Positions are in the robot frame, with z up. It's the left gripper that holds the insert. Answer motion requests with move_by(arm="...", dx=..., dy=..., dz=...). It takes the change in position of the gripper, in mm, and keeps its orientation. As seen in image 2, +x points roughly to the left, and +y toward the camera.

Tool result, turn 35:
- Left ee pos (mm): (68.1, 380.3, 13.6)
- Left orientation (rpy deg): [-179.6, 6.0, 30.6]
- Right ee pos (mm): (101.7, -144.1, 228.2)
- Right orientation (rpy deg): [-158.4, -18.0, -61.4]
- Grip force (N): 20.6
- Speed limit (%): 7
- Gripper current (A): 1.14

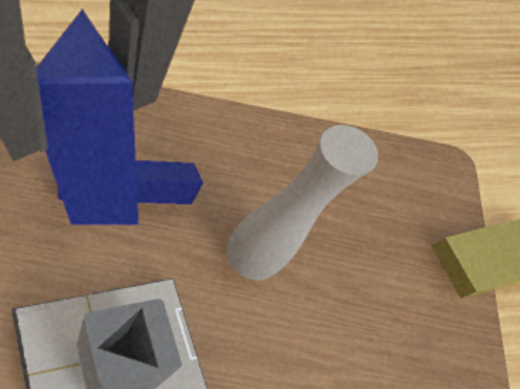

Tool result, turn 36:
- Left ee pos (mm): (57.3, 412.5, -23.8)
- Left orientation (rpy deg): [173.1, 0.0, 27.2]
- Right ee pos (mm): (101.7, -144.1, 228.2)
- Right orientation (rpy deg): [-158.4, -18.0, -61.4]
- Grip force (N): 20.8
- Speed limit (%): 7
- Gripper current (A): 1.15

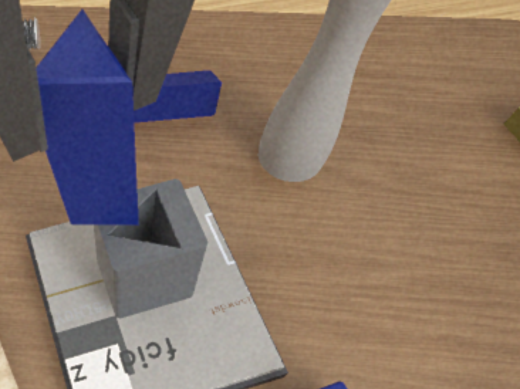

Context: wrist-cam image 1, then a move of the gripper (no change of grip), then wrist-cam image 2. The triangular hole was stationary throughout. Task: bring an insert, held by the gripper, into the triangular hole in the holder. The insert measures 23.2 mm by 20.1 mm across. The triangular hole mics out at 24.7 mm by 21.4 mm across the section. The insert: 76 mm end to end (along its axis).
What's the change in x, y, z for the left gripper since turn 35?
(-10.8, 32.2, -37.4)

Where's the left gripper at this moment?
(57.3, 412.5, -23.8)

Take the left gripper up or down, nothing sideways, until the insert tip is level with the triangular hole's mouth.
move_by(arm="left", dx=0.0, dy=0.0, dz=-2.2)
